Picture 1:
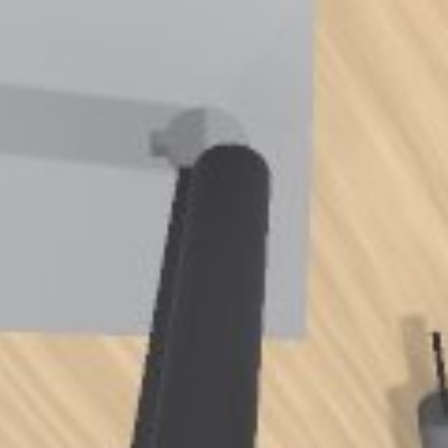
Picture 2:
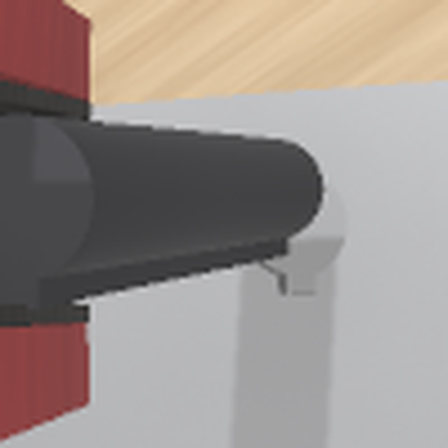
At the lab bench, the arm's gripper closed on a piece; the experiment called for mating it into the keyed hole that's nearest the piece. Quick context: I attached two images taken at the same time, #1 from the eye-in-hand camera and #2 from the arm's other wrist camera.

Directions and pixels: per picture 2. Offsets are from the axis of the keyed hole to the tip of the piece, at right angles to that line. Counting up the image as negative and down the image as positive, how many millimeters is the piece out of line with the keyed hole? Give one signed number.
-4 mm
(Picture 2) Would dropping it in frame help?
Yes
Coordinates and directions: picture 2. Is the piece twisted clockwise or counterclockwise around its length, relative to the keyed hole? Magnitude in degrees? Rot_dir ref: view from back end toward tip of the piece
Clockwise, 2.2 deg
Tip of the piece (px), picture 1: (231, 177)
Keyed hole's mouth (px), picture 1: (206, 145)
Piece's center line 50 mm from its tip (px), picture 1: (207, 402)
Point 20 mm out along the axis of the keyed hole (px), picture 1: (196, 215)
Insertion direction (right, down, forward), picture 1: [0.05, -0.55, 0.84]
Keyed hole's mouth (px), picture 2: (293, 224)
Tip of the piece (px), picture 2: (274, 189)
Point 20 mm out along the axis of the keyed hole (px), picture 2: (251, 229)
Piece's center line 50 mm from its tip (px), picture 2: (129, 194)
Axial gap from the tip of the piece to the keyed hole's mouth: 0.9 cm
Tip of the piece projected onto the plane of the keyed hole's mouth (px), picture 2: (293, 188)
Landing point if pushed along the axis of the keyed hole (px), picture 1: (234, 146)
